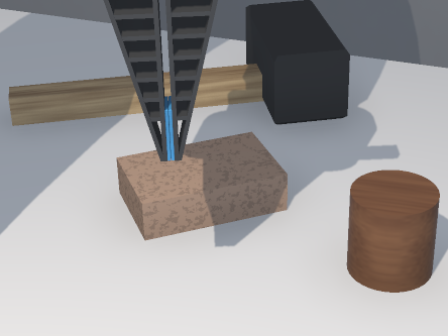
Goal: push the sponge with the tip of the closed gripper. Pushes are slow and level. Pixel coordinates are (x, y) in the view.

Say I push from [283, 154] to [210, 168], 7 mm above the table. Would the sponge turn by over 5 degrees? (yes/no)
yes

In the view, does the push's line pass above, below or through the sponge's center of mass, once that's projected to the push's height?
Above it

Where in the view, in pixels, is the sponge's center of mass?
[200, 183]

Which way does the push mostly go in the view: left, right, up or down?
left
